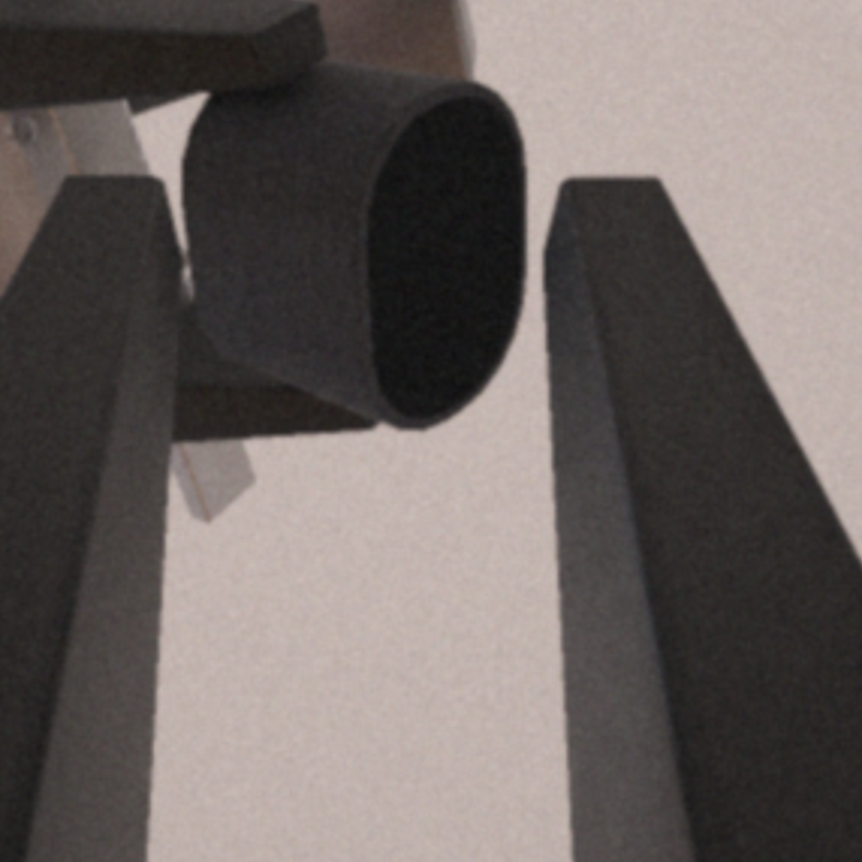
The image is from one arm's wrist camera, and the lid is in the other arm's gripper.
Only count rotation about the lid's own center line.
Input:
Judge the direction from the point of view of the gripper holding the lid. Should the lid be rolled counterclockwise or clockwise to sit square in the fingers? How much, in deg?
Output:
10° clockwise
